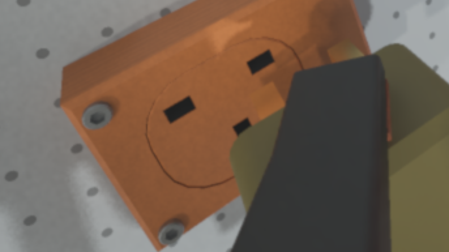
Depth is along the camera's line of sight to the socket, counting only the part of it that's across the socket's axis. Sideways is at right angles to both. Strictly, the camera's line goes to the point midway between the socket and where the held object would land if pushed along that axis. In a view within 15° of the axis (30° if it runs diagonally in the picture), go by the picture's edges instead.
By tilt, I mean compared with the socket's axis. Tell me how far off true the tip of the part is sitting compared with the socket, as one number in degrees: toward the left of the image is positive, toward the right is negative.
-3°
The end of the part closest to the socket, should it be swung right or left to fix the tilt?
It should be swung left.
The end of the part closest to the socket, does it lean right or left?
It leans right.
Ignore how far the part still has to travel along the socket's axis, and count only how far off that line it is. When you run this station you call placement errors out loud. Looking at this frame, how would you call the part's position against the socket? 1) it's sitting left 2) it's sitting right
2
